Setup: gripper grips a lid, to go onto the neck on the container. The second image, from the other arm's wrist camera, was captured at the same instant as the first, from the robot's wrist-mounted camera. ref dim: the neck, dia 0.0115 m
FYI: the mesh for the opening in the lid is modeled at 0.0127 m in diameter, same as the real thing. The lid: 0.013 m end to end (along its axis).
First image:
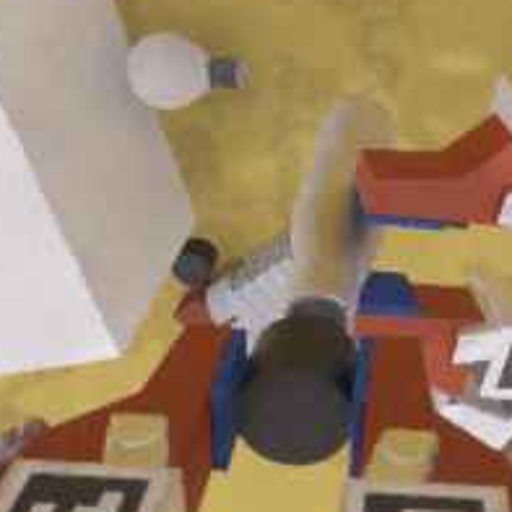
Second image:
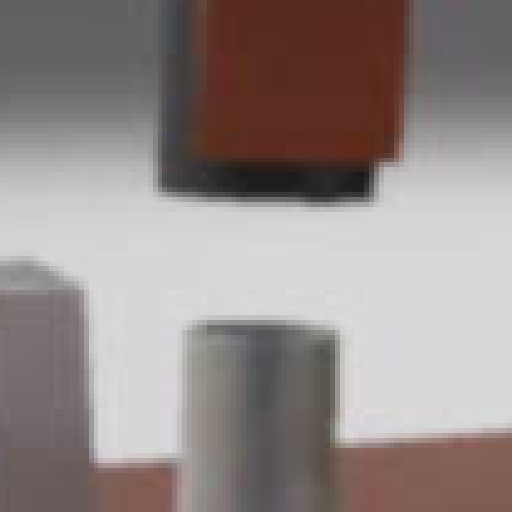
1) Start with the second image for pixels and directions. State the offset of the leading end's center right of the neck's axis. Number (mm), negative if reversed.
0.2

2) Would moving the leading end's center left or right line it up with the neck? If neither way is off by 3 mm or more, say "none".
none

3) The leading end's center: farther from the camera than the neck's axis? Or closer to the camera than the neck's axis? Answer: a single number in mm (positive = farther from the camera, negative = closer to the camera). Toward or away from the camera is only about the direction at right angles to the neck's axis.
0.3
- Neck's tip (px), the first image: x=316, y=324
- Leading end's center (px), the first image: x=306, y=359
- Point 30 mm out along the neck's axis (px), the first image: x=287, y=458
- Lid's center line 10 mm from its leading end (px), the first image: x=296, y=403
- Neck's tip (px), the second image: x=262, y=329
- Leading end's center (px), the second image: x=267, y=197
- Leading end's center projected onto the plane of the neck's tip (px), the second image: x=264, y=328
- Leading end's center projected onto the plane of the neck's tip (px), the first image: x=314, y=323
